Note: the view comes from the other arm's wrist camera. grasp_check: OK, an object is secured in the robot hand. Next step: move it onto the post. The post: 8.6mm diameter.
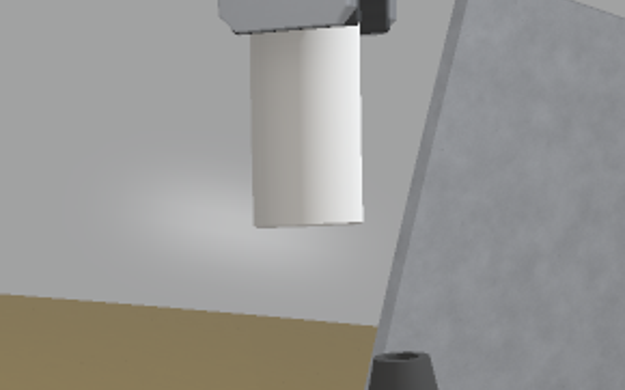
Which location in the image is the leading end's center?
[308, 225]
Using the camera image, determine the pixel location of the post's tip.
[401, 356]
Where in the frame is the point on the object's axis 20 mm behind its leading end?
[304, 58]
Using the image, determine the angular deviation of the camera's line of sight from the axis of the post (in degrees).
80 degrees
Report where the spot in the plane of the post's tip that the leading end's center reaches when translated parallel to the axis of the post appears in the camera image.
[314, 356]
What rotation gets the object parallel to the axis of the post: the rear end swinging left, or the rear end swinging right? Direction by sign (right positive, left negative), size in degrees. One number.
-1
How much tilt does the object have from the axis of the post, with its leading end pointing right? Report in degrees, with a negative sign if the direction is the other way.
-1
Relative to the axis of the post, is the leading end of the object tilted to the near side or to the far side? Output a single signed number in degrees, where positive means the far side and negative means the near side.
-2
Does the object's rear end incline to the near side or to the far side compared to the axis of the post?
Far side
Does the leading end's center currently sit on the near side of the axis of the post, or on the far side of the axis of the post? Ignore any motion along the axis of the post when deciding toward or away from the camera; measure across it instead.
Far side
